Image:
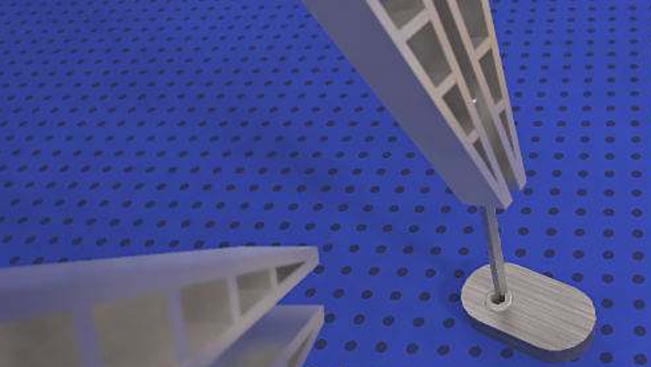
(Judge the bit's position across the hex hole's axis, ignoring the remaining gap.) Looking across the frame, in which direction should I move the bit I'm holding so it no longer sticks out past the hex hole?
To the left.
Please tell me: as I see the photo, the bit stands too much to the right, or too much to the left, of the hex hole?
Too much to the right
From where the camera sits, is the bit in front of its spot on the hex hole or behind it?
behind
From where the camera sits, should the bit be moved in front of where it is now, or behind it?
in front
